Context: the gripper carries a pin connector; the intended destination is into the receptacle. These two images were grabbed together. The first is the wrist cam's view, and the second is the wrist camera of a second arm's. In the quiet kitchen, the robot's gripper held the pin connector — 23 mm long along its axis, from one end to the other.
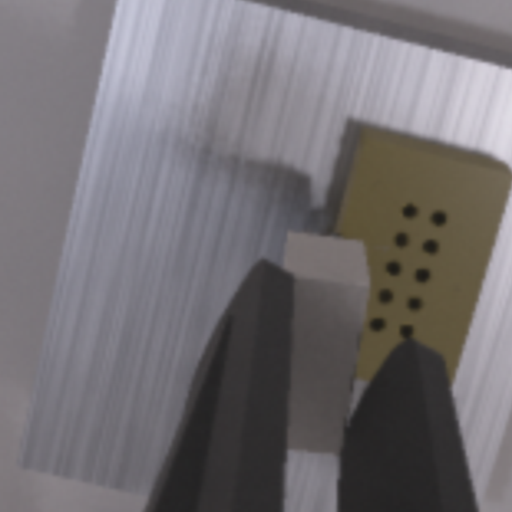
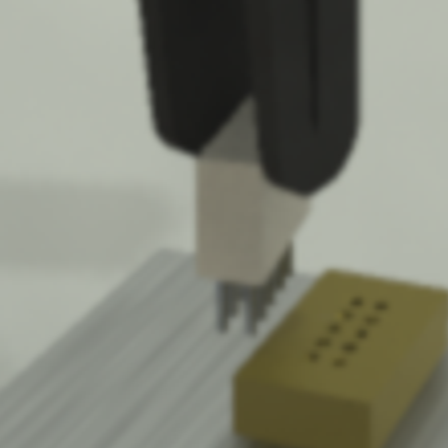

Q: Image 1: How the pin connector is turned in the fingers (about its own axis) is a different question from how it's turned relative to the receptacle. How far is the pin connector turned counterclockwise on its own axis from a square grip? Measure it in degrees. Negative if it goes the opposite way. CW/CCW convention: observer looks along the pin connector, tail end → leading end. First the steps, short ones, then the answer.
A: Across its leading end, its midline runs from (291, 292) to (333, 298)
Square in the fingers, that would run from (294, 285) to (331, 305)
So it's rolled about 22° counterclockwise
Answer: +22
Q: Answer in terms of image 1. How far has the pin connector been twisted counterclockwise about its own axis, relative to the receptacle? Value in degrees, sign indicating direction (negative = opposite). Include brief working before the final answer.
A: Across its leading end, its midline runs from (291, 292) to (333, 298)
Matched to the receptacle, that would run from (291, 290) to (333, 300)
So it's rolled about 6° counterclockwise
Answer: +6
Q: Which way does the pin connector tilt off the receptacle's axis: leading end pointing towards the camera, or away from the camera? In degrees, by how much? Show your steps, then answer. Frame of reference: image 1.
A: If it were straight, the pin connector would be seen about 16° from end-on
It's seen about 18° from end-on
Its tail end leans 18 - 16 = 2° away from the camera, so its leading end points towards the camera
Answer: towards, 2°
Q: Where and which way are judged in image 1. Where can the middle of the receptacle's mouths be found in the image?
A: (408, 272)
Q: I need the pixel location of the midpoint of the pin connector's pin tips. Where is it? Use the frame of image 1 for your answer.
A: (312, 295)
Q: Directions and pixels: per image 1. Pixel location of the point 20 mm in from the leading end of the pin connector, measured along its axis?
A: (315, 356)
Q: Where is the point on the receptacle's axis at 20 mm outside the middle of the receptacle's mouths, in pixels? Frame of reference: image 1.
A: (421, 322)
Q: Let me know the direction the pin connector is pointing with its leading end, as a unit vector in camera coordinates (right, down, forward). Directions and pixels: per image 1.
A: [-0.03, -0.30, 0.95]
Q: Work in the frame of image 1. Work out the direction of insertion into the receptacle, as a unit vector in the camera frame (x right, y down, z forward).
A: [-0.02, -0.27, 0.96]
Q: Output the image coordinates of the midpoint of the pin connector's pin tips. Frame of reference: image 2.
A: (256, 301)
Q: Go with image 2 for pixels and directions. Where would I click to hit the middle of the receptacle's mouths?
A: (347, 330)
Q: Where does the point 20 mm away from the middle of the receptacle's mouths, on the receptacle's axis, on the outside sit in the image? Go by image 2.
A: (348, 181)
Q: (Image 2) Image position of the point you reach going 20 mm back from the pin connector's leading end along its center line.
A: (255, 152)
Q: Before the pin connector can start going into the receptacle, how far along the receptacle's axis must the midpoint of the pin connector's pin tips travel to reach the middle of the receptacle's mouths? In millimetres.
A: 4.3 mm
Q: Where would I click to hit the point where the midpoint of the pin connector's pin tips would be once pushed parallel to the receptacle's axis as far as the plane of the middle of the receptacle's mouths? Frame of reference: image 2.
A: (256, 332)
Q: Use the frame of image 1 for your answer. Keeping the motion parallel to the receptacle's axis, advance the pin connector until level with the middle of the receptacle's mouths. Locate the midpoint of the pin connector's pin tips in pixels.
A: (312, 285)
